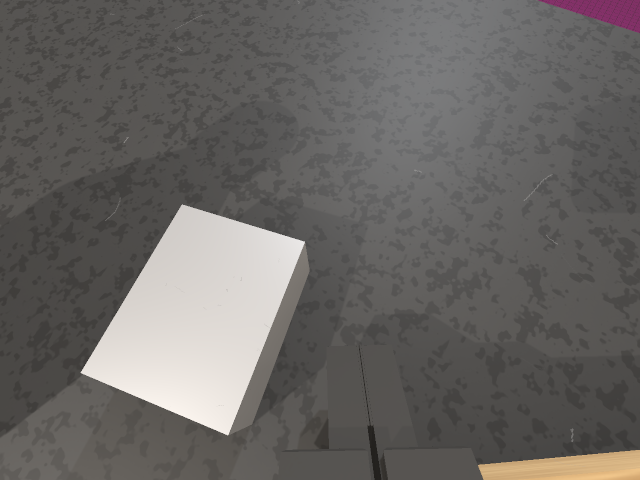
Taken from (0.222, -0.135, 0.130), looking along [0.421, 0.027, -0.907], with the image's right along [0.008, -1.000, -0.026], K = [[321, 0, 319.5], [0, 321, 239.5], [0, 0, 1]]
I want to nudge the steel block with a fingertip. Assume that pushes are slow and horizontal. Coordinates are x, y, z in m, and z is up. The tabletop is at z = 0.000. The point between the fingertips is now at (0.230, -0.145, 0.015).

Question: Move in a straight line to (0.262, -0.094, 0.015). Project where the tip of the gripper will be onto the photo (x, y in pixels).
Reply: (219, 272)

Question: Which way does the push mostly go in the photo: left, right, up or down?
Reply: left

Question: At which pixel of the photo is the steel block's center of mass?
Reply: (216, 312)

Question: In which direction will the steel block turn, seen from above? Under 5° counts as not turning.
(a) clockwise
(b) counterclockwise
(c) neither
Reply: b

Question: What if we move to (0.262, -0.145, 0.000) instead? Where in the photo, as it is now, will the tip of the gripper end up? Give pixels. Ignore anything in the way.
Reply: (352, 281)
